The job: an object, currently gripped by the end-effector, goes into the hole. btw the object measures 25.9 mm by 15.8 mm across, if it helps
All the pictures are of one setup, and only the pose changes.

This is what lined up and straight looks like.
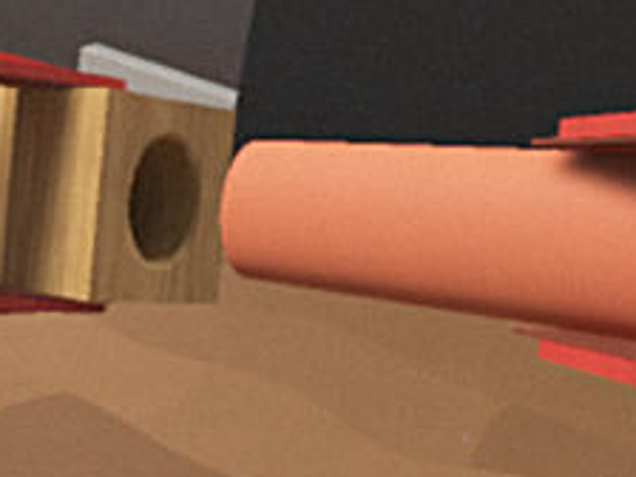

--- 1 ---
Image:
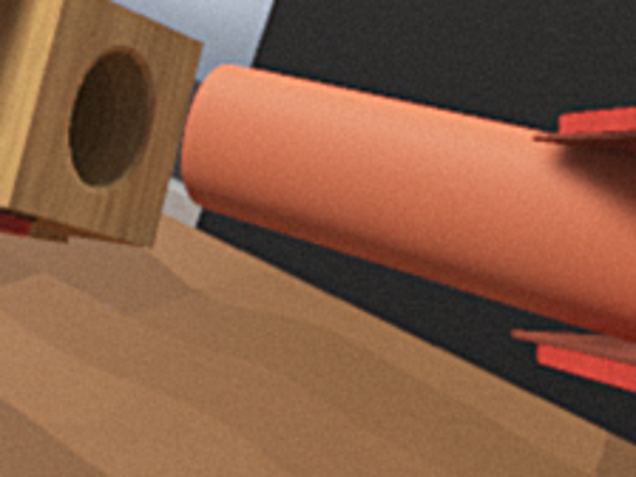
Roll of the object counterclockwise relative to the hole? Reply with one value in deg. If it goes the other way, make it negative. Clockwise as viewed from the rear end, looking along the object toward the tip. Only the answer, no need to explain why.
+10
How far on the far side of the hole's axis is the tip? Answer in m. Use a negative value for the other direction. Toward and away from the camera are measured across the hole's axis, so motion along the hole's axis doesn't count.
+0.0081
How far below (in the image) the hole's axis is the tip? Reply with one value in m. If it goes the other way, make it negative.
+0.0025
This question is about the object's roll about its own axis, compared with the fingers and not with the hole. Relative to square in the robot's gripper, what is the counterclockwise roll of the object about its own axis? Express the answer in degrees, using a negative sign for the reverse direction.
+1
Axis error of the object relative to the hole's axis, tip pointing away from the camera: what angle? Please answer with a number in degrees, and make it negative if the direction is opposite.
-8
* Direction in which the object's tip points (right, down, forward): [-0.80, -0.24, 0.56]

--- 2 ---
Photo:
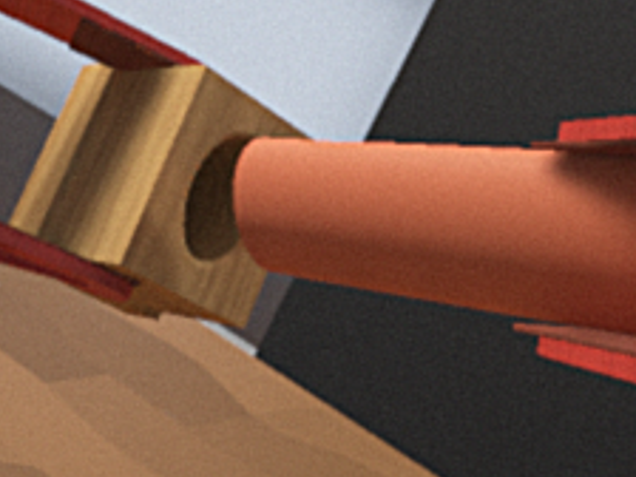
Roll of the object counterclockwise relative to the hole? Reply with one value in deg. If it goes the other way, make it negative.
+40
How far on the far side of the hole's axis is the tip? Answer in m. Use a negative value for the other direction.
+0.0021
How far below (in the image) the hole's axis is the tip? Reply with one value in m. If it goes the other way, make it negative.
+0.0007
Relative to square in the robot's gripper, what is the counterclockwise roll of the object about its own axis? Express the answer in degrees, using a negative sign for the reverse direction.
+18
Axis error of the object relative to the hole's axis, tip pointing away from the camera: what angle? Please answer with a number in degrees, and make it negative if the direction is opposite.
0
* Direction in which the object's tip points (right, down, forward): [-0.68, -0.09, 0.73]

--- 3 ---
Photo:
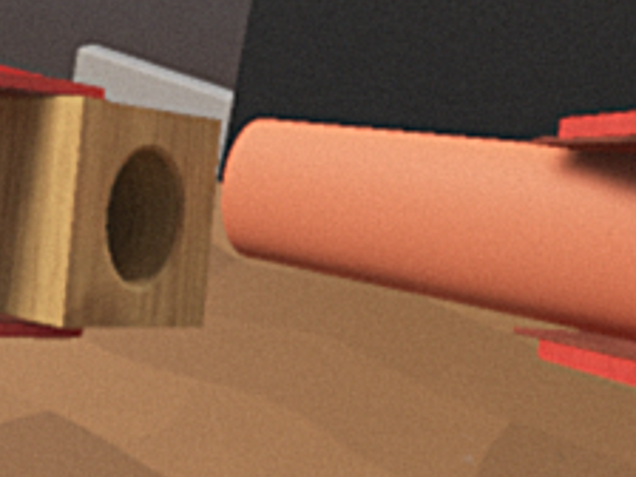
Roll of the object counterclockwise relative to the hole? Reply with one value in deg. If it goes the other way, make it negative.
0
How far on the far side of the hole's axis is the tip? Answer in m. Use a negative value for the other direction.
+0.0121
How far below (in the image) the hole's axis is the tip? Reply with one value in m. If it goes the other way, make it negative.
-0.0075
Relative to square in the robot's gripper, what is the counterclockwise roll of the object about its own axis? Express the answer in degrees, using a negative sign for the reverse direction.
0
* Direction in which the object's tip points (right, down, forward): [-0.71, -0.13, 0.69]

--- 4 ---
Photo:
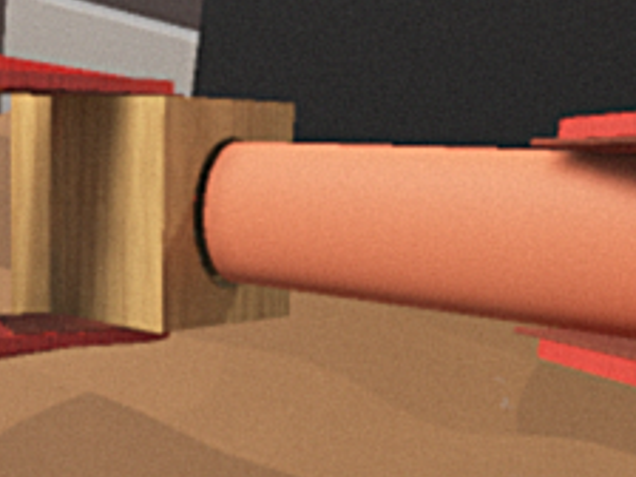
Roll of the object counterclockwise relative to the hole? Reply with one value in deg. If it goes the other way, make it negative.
0
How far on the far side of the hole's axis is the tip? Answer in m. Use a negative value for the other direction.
+0.0001
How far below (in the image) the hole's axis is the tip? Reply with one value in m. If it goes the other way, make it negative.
-0.0001
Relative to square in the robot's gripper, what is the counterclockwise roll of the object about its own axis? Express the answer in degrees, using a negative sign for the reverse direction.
+5
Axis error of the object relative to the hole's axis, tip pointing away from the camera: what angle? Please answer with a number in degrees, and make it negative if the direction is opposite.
0
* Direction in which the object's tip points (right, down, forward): [-0.75, -0.07, 0.66]

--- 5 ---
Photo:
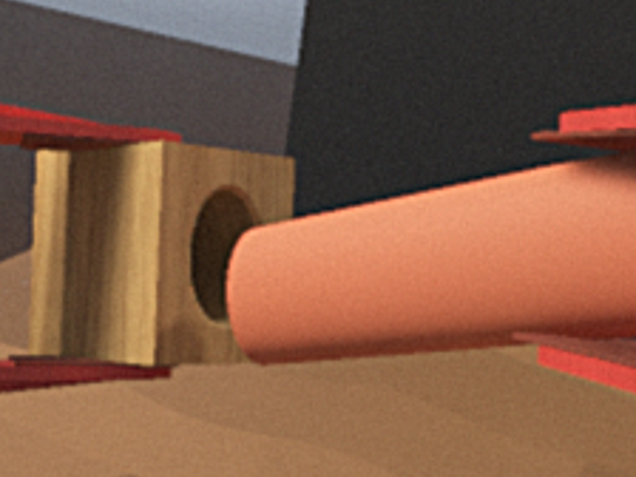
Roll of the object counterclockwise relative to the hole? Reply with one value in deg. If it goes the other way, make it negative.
0
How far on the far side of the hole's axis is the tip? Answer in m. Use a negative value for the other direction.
+0.0003
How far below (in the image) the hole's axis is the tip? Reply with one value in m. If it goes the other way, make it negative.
+0.0076
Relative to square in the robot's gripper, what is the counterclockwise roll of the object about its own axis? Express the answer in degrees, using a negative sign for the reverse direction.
0
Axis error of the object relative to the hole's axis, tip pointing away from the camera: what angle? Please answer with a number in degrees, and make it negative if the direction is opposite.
-1
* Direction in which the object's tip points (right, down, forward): [-0.70, 0.12, 0.71]
